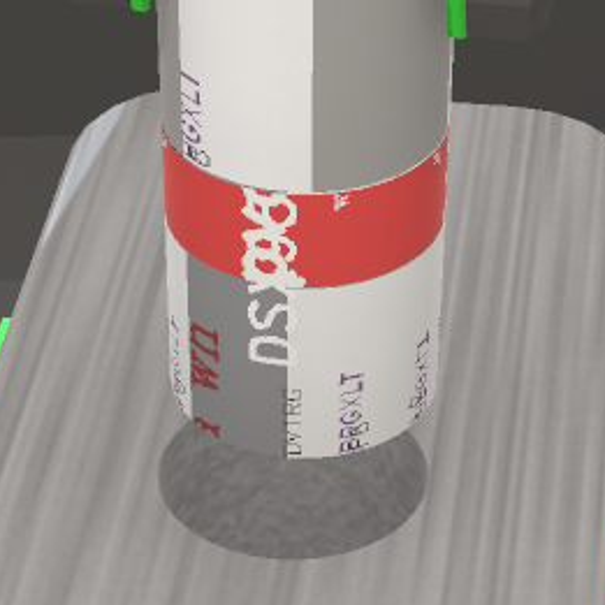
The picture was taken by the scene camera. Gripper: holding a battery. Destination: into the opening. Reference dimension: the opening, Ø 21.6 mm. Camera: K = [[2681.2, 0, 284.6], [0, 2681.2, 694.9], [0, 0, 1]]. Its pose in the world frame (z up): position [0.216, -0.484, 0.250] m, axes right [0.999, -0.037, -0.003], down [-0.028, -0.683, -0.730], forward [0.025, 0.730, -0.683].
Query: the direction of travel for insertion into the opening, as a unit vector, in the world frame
[0.00, 0.00, -1.00]
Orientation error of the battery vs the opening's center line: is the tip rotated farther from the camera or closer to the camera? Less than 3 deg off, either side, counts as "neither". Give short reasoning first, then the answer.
Tip at (304, 378)
30 mm back along its center line: (305, 40)
If it were straight, that would be at (304, 36)
The difference has a component of 3.1 px closer to the camera
At about 7.09 px/mm, that's 3.1 / 7.09 = 0.4 mm
Its top leans asin(0.4 / 30) = 1° that way, so its tip points farther from the camera
Answer: neither
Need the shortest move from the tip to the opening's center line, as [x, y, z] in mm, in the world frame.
[-1.0, -2.9, 0.0]
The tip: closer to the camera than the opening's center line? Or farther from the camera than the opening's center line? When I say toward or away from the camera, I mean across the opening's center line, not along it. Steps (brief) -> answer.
Tip at (304, 378), opening at (292, 472)
Gap along the axis ≈ 7.1 mm
Pushed straight in, it lands at (304, 449)
Its miss has a component of 22.6 px farther from the camera
Scale that way ≈ 7.71 px/mm
Offset = 22.6 / 7.71 = 2.9 mm
Answer: farther
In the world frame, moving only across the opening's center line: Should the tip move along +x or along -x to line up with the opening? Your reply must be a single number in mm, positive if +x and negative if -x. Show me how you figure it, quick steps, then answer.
Move right ≈ -0.9 mm, along [1.00, -0.04, 0.00]
Move farther from the camera ≈ -2.9 mm, along [0.04, 1.00, 0.00]
x: -0.9 × 1.0 + -2.9 × 0.04 = -1.0 mm
Answer: -1.0
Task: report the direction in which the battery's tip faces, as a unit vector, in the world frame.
[0.00, 0.01, -1.00]
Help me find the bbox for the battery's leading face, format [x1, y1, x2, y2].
[171, 300, 436, 462]
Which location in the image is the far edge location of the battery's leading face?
(303, 300)
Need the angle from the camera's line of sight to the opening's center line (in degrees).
52 deg
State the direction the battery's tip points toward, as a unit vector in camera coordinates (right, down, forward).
[0.00, 0.72, 0.69]
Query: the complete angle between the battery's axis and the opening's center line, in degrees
1 deg
